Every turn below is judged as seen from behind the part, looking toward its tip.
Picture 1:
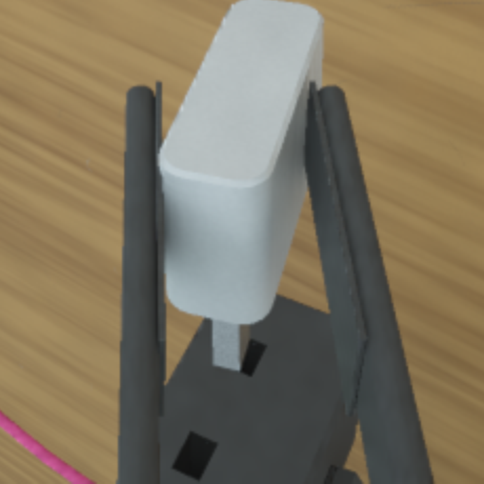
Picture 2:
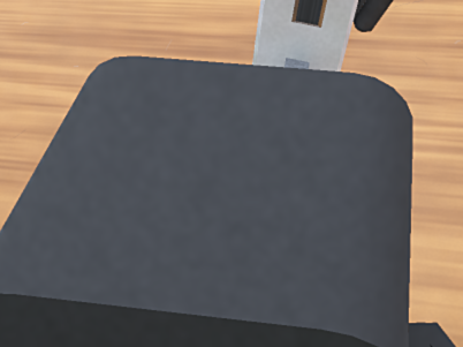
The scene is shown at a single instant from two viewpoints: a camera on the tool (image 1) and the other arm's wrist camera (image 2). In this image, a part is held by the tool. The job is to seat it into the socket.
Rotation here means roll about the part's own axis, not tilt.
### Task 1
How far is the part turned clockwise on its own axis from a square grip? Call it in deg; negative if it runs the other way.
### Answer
19.0
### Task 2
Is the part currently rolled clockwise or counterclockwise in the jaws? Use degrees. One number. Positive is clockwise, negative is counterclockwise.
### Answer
19.0
